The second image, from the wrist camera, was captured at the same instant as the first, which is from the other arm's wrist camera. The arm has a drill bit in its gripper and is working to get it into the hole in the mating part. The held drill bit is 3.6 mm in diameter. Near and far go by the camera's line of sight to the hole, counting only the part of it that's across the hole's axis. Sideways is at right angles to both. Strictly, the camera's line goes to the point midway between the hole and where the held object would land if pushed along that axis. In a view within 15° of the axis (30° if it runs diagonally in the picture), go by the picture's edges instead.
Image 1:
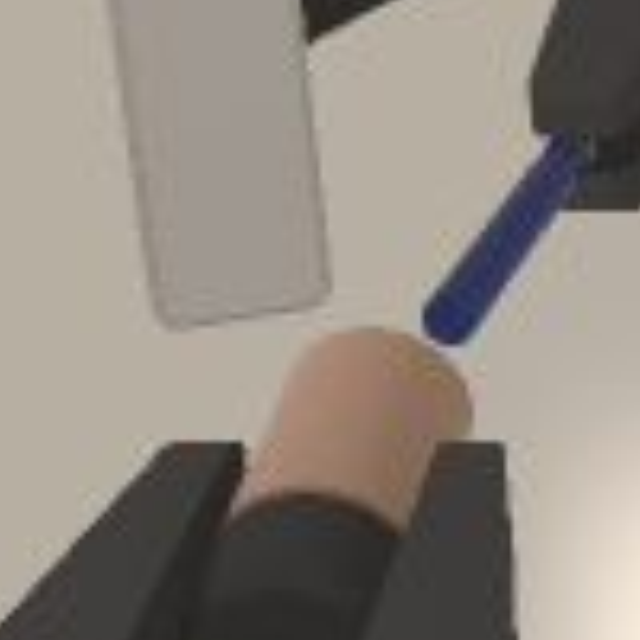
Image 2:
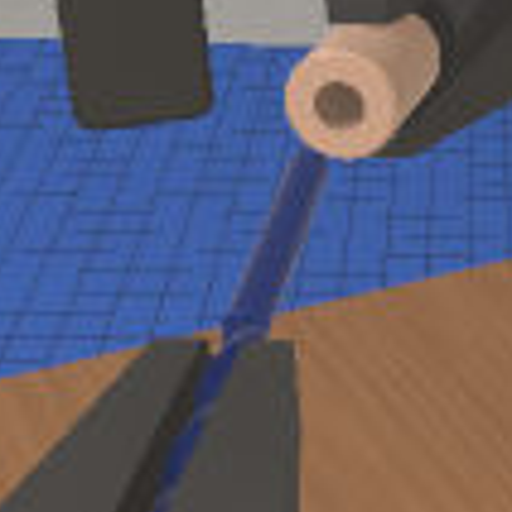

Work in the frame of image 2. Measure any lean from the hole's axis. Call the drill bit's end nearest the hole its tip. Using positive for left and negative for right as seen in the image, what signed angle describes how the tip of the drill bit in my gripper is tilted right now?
7.7°

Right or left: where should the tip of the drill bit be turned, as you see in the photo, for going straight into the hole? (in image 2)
right

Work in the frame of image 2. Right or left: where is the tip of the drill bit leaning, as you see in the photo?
left

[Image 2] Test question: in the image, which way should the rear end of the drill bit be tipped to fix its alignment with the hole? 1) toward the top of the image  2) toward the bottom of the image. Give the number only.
1

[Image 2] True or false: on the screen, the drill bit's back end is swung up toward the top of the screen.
False

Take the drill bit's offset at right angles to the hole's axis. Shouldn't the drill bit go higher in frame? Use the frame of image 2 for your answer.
Yes
